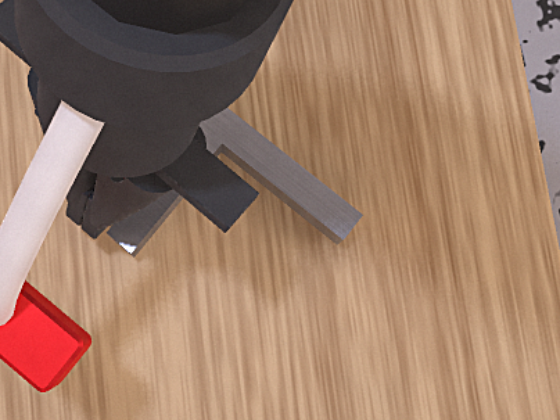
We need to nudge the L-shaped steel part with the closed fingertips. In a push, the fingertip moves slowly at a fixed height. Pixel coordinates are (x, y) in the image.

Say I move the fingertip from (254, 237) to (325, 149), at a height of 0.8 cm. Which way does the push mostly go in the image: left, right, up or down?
up

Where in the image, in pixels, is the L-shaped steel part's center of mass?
(229, 180)

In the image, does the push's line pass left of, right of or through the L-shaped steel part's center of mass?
Right of it

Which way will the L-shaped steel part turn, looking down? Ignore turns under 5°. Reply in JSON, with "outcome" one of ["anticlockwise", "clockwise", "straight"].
{"outcome": "anticlockwise"}
